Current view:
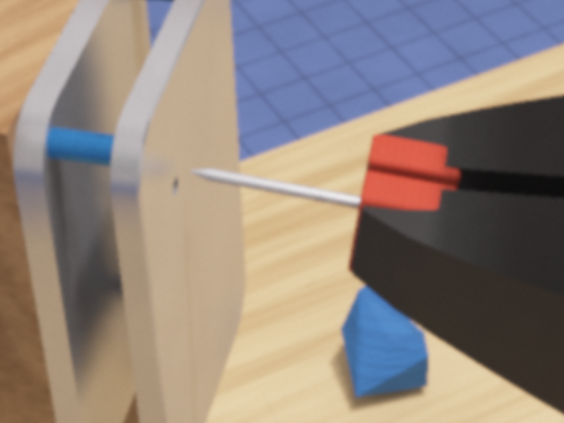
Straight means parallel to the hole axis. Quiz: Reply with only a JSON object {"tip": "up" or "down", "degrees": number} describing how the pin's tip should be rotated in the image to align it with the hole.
{"tip": "down", "degrees": 3}

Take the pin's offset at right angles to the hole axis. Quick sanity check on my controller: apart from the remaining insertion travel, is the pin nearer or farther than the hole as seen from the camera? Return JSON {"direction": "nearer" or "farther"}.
{"direction": "farther"}

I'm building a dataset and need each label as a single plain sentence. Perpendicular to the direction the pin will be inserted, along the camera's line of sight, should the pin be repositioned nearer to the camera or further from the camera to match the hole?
It should be repositioned nearer to the camera.

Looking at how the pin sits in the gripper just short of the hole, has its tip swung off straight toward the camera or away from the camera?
Its tip has swung 8° toward the camera.

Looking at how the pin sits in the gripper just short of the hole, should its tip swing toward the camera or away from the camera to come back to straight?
Its tip should swing 8° away from the camera.

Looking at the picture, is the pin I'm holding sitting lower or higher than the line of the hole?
higher

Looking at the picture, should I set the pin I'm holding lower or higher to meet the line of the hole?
lower
